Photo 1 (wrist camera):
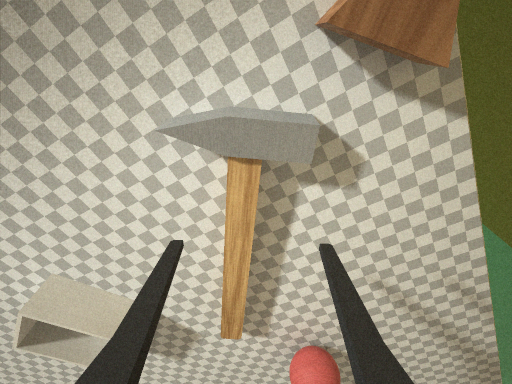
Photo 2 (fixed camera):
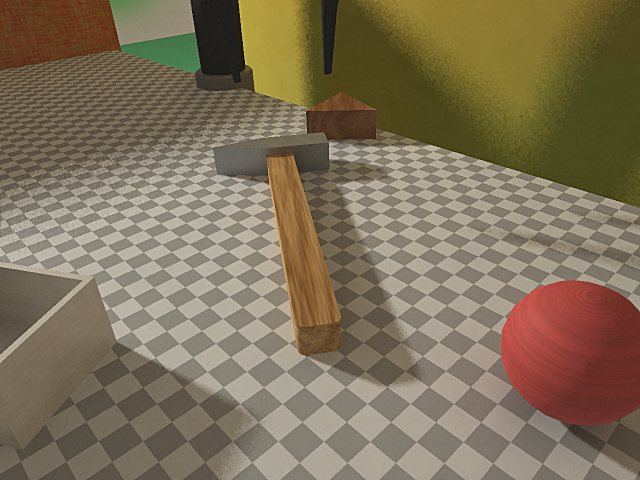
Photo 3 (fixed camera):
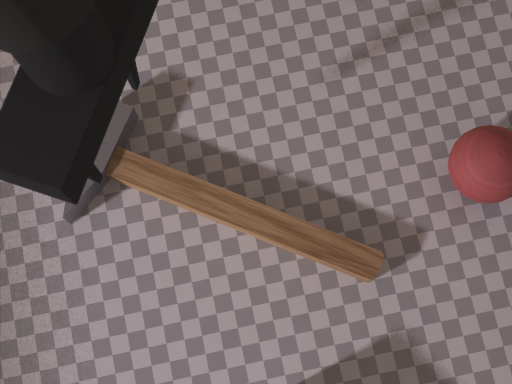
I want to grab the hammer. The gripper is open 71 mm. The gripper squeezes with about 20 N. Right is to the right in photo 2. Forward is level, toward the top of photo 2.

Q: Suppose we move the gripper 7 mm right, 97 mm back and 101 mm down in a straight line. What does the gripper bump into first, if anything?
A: The table
